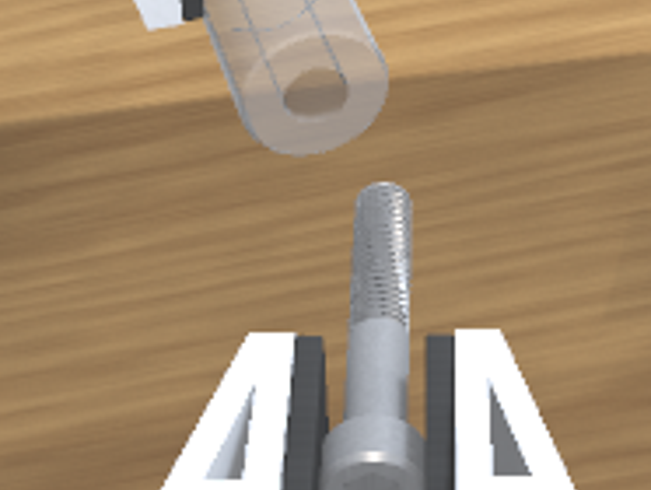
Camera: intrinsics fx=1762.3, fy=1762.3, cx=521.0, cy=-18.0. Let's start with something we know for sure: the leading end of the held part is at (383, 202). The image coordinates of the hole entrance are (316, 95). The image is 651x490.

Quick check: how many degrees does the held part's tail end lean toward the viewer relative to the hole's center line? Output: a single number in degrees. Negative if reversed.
6

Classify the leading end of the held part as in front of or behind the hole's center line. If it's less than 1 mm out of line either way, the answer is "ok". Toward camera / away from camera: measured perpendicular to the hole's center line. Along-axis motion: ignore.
behind

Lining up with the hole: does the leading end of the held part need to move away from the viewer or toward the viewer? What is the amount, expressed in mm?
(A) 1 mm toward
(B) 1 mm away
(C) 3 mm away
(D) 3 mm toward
D

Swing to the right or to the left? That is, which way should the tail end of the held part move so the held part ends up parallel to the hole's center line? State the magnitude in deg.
17° right

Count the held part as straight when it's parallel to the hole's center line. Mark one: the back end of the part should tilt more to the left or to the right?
right
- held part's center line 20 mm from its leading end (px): (377, 372)
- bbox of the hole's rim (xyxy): [283, 68, 348, 123]
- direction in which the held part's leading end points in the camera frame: [-0.04, -0.55, 0.83]
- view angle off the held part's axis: 41°
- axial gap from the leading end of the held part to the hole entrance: 13 mm
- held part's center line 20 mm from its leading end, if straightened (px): (457, 362)
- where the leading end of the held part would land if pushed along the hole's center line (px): (342, 113)
